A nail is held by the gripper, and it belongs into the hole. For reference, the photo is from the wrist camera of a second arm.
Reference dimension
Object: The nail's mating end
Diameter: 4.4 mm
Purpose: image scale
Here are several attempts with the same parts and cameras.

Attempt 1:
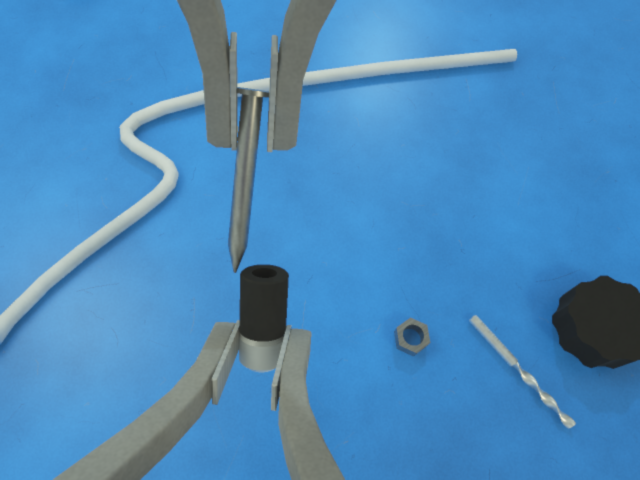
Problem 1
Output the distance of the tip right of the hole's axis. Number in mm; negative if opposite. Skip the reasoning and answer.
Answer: -6.8
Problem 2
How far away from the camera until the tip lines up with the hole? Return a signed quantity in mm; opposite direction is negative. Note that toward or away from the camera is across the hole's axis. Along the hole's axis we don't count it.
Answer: 0.3
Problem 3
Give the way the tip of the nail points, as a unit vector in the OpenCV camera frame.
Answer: [-0.14, 0.95, 0.29]

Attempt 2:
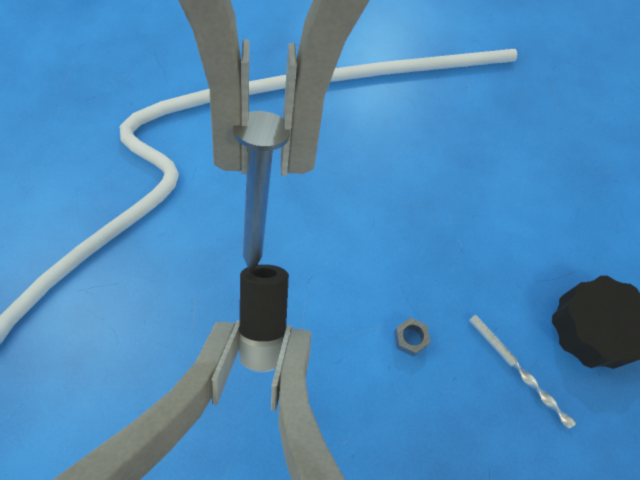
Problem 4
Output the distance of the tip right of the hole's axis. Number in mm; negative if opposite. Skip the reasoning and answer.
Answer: -3.1
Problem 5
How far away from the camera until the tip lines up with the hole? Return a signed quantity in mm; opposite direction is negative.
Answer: 0.6
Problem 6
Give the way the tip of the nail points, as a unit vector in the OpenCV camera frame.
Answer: [-0.15, 0.66, 0.74]

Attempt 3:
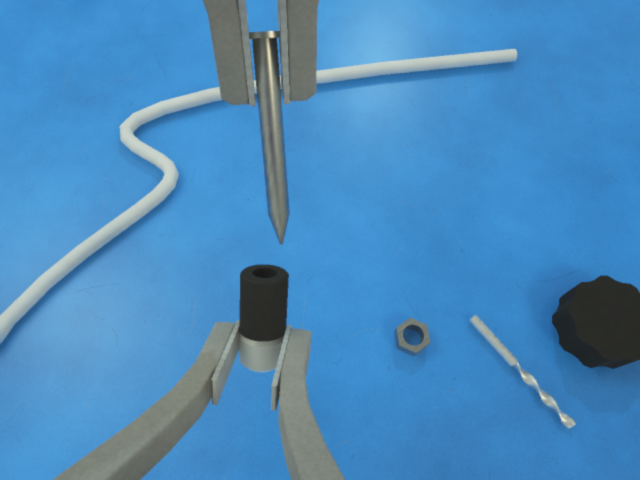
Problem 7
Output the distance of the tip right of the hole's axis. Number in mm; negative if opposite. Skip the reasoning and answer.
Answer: 3.4
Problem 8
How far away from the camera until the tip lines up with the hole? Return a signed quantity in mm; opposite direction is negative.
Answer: 10.2
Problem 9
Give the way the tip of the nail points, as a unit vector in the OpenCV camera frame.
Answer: [0.05, 0.93, 0.36]

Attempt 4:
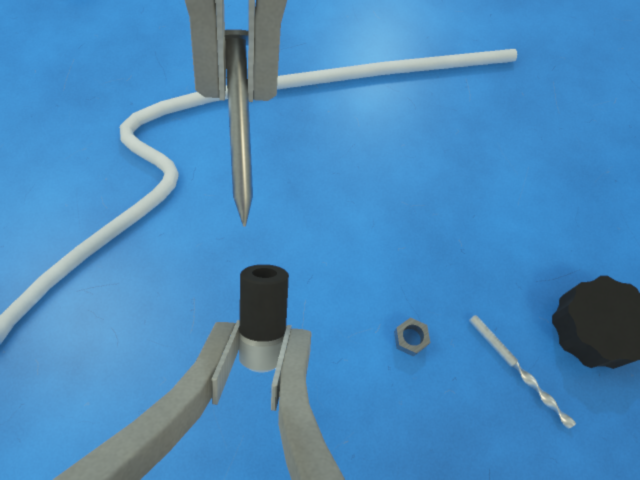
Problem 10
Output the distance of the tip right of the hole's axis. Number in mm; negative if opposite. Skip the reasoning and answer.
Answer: -4.8
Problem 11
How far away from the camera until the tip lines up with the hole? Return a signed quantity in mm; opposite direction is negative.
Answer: 0.5
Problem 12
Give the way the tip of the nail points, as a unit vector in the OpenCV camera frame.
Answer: [0.03, 0.99, 0.14]

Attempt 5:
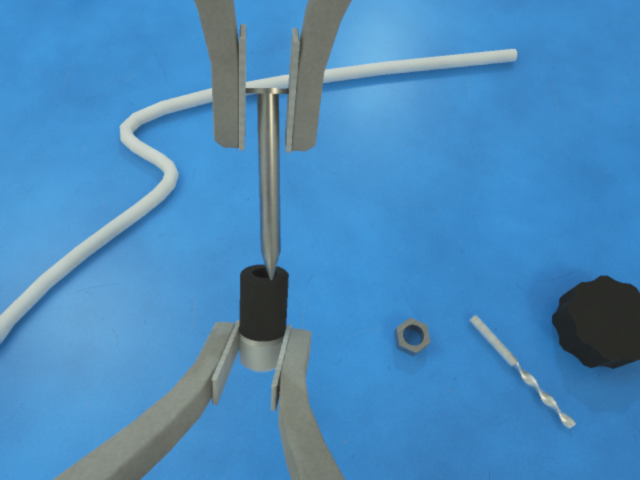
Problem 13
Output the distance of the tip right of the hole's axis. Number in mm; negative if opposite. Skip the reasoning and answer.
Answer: 1.5
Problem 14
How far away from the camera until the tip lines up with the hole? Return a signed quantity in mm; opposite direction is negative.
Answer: 5.3
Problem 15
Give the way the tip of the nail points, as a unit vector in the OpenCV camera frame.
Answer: [-0.01, 0.96, 0.27]

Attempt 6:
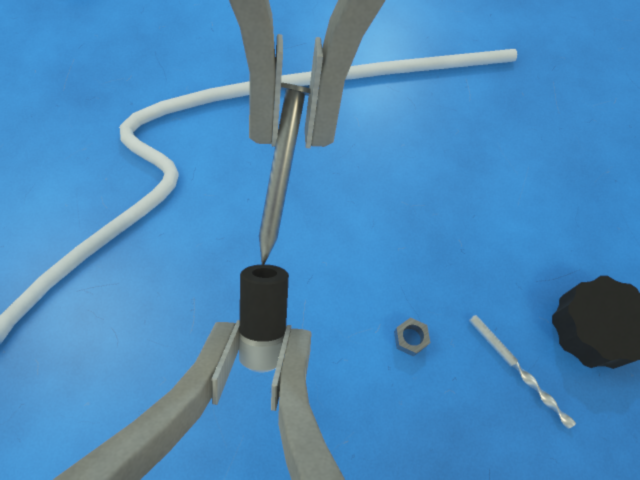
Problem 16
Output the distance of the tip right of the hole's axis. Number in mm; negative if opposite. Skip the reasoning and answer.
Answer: -0.5
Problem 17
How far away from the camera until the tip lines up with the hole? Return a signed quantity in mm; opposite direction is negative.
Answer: -1.1
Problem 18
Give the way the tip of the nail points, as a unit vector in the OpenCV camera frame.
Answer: [-0.20, 0.96, 0.19]

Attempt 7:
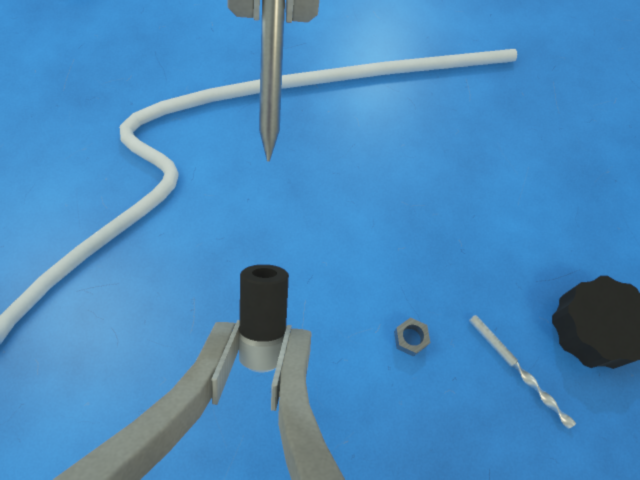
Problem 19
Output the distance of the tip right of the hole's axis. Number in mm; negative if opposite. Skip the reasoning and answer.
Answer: 0.0
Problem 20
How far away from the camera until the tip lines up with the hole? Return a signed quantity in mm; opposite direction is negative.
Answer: 0.0
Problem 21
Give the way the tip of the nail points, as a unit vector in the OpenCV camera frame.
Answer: [-0.07, 0.94, 0.33]

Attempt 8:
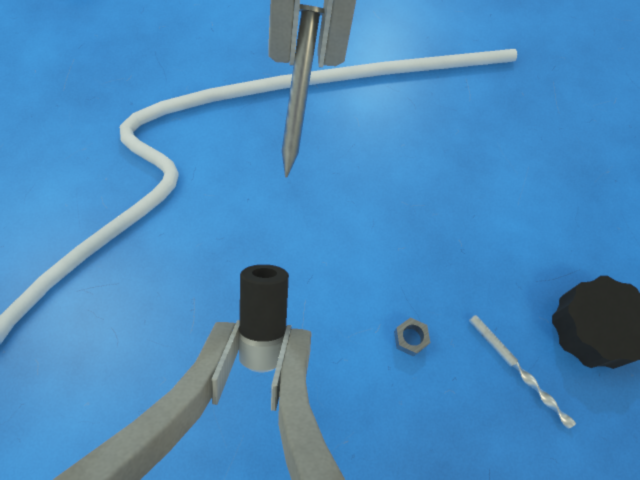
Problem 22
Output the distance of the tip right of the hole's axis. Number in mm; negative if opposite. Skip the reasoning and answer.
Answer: 4.3
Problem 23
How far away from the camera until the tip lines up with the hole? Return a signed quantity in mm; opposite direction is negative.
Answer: -20.2
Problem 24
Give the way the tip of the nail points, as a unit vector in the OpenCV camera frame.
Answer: [-0.17, 0.93, 0.33]
